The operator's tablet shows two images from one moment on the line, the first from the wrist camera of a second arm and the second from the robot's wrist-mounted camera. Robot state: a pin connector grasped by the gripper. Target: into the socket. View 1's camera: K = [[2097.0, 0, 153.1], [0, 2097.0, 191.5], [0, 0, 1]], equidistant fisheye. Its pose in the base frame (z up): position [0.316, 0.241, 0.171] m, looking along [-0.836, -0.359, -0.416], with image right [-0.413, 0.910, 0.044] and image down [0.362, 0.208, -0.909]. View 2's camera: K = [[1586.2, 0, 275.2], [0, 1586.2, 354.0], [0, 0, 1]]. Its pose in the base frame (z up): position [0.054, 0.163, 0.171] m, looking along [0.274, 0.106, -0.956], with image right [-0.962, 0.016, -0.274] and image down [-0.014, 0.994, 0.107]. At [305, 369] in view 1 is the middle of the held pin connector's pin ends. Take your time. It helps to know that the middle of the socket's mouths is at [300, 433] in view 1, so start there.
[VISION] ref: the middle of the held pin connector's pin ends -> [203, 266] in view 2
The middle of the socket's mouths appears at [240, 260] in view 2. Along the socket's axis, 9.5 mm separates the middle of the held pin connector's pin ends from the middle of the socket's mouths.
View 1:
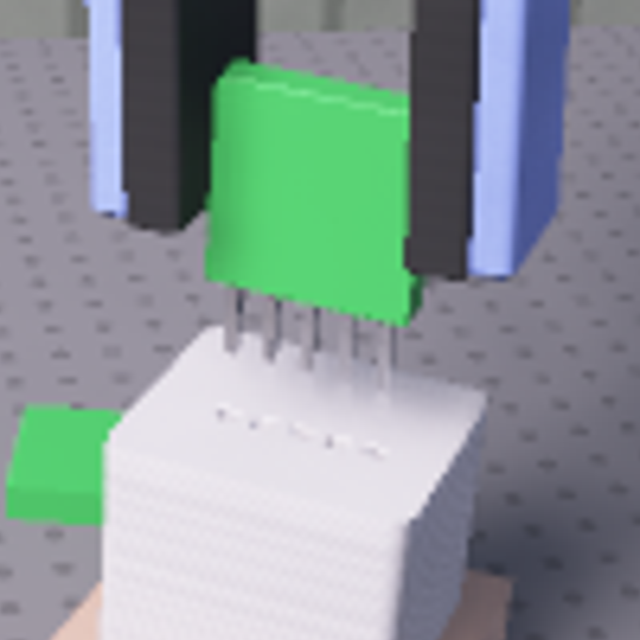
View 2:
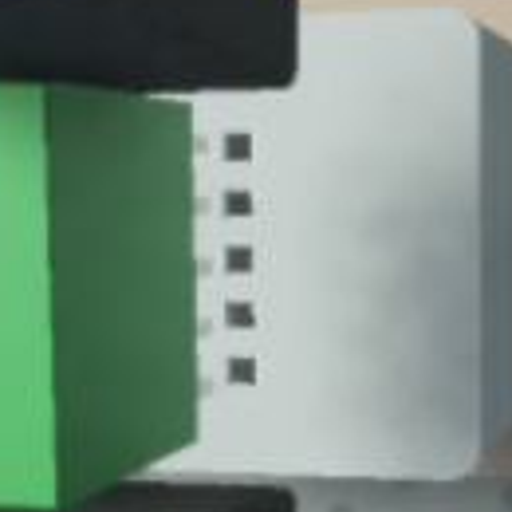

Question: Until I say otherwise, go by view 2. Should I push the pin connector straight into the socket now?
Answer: Yes. It's lined up and straight, so push it straight in.
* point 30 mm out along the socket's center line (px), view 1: [319, 220]
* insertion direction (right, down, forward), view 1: [-0.04, 0.91, 0.42]
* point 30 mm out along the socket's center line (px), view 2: [117, 281]
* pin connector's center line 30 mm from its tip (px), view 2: [60, 290]
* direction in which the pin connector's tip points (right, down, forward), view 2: [0.27, -0.11, 0.96]
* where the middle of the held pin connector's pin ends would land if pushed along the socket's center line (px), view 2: [236, 260]
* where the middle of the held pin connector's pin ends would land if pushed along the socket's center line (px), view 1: [300, 434]

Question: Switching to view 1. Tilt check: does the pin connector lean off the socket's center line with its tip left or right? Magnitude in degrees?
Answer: 0°
